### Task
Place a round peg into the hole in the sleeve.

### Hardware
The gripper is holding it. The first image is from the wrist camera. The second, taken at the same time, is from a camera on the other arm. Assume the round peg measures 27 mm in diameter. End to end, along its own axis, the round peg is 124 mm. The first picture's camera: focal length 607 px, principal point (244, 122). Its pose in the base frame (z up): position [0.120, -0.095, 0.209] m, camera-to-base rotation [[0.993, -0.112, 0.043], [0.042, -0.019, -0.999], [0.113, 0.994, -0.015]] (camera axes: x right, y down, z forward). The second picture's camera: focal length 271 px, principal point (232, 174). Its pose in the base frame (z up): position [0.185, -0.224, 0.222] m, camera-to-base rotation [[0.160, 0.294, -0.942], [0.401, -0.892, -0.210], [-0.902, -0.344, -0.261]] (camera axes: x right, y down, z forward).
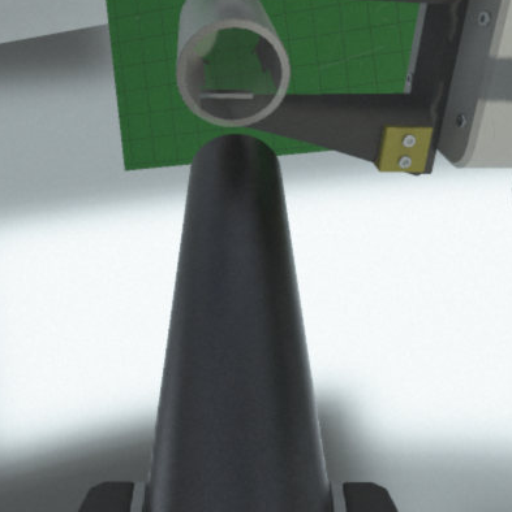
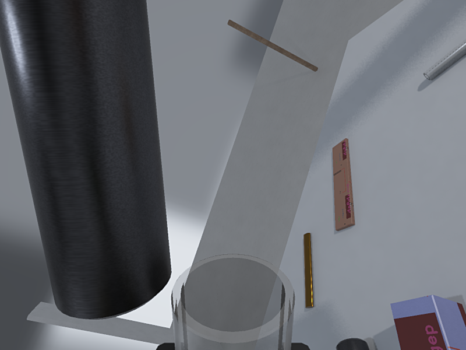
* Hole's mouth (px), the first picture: (233, 75)
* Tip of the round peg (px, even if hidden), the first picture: (235, 171)
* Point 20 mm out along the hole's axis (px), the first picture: (239, 99)
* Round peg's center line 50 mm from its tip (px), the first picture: (236, 280)
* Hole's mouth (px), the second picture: (232, 288)
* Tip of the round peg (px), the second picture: (118, 285)
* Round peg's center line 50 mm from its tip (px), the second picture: (87, 78)
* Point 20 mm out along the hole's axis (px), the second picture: (232, 220)
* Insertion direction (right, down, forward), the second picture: [0.00, 0.95, 0.30]
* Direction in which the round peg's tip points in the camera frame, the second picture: [0.03, 0.97, 0.24]
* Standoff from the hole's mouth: 3 mm
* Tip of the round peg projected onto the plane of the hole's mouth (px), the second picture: (119, 294)
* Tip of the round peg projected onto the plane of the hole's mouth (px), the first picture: (234, 167)

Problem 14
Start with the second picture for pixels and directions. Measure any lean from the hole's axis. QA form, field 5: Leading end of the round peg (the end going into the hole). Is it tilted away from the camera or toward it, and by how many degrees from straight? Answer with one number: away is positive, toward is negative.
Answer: -4°

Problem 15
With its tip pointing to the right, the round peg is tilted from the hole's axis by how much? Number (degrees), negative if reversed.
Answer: 1
